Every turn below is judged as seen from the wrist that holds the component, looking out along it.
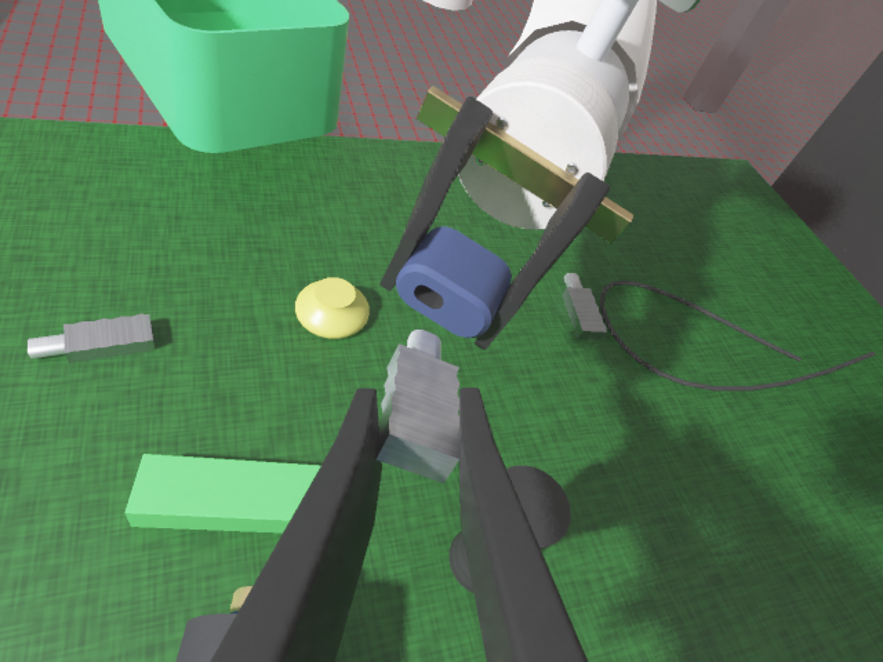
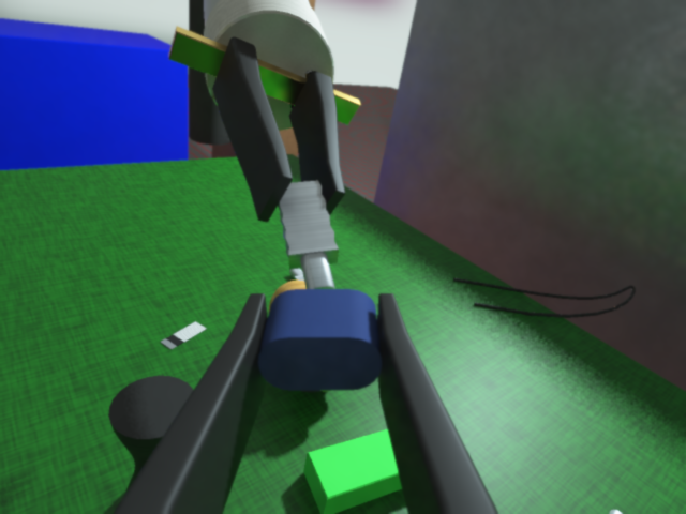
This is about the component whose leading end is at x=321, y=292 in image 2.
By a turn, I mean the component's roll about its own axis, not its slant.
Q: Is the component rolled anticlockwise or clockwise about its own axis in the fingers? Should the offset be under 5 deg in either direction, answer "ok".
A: Clockwise
